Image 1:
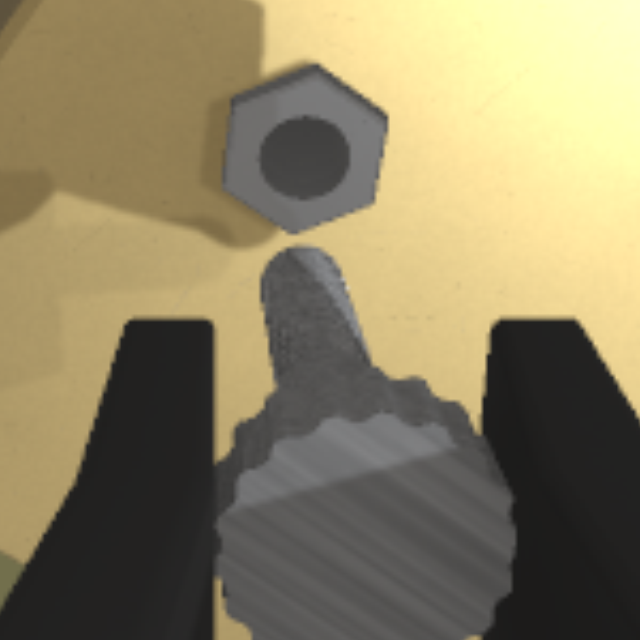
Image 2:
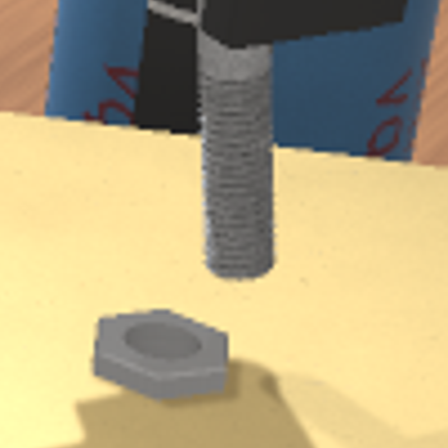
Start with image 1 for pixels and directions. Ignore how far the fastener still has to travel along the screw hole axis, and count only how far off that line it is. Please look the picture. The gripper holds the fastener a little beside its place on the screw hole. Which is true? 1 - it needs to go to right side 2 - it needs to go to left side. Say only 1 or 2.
1
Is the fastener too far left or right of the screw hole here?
left
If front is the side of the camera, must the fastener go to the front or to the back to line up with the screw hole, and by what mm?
To the front, 8.8 mm.
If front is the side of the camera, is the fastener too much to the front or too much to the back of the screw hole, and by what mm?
Too much to the back, 8.8 mm.
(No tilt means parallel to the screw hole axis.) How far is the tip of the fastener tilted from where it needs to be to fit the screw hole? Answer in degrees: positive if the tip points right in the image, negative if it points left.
-3°
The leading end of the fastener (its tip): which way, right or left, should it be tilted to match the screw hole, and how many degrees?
Right, 3°
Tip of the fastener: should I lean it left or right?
Right.
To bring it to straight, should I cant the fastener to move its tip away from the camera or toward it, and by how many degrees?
Tip toward the camera, 9°
